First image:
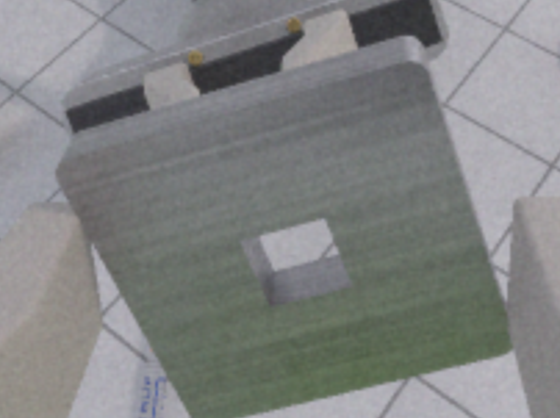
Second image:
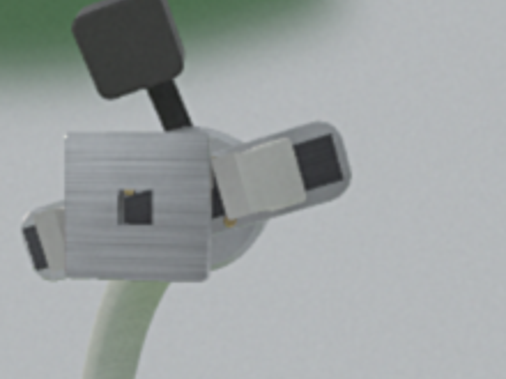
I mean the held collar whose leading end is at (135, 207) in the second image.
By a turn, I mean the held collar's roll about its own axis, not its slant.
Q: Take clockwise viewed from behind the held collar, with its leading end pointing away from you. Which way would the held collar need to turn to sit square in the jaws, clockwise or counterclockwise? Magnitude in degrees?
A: 17° clockwise
